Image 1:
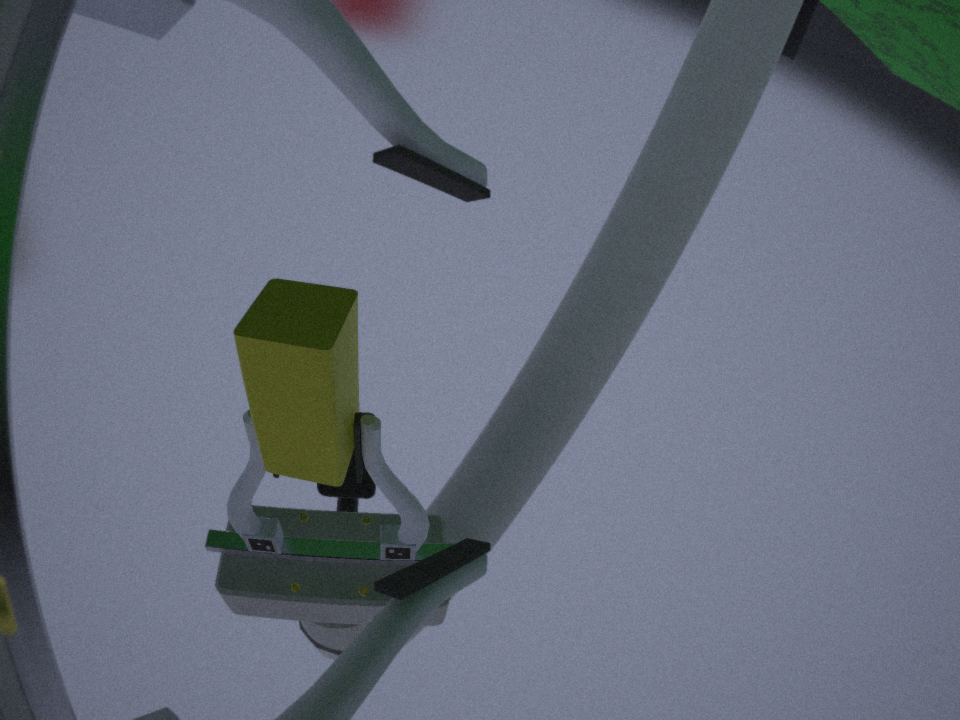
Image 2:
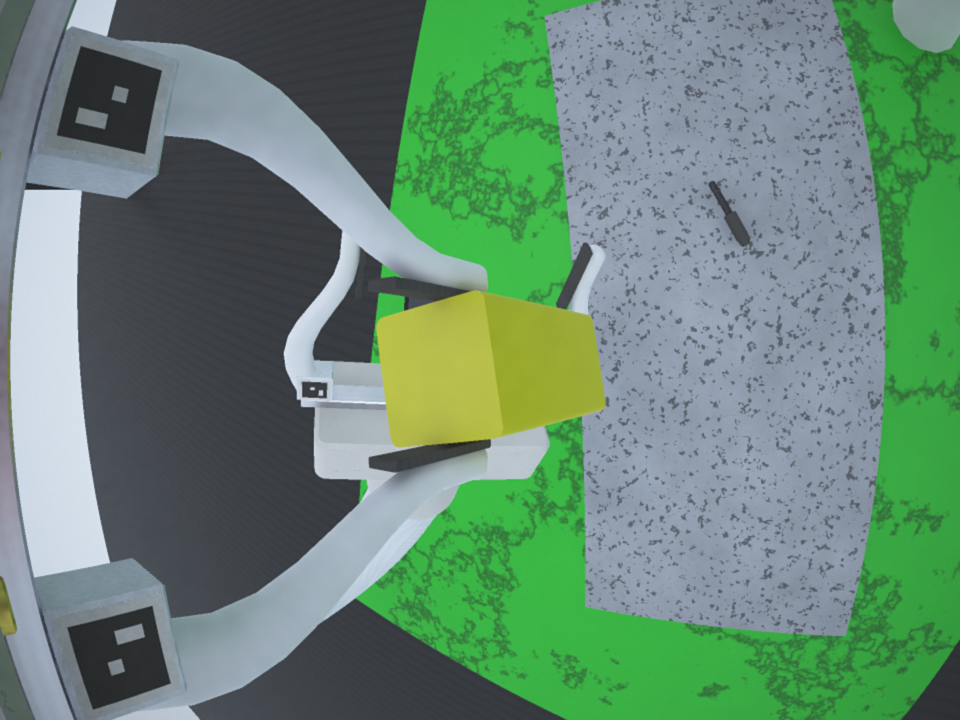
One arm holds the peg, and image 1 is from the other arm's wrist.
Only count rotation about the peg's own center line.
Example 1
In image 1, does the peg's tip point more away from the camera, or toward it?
toward

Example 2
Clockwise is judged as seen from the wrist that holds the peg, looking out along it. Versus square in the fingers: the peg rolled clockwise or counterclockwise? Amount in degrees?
counterclockwise, 10°

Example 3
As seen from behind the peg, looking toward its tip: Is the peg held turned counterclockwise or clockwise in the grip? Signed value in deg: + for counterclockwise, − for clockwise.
10

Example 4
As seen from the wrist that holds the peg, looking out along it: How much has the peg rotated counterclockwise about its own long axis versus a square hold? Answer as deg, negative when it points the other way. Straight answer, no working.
10
